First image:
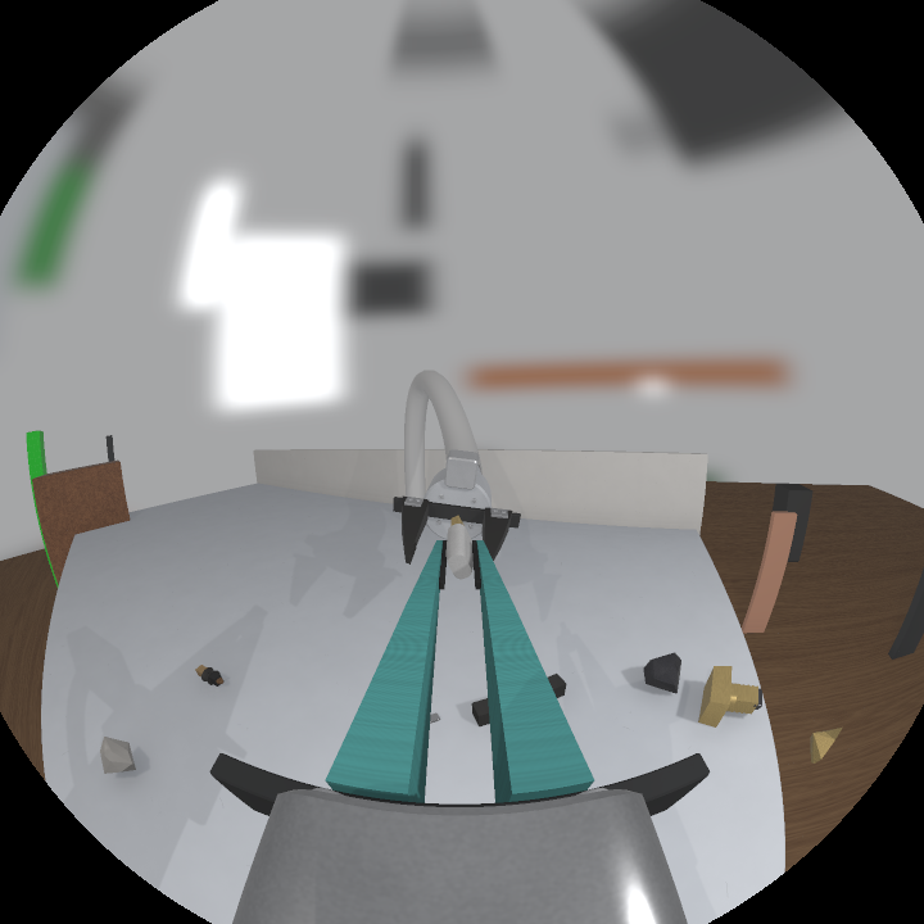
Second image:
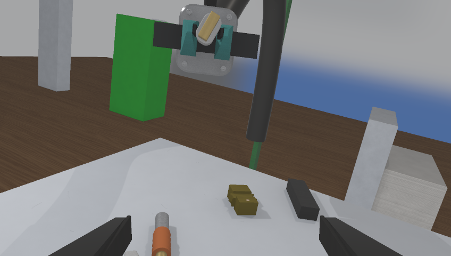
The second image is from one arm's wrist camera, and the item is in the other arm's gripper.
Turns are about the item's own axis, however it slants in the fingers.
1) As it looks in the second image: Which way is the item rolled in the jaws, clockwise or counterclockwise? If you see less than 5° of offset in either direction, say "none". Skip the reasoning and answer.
clockwise

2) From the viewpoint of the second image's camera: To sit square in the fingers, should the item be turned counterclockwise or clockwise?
counterclockwise

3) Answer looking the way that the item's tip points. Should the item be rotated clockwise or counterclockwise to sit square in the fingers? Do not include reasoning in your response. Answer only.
clockwise

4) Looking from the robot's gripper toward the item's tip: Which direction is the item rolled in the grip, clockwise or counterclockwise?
counterclockwise
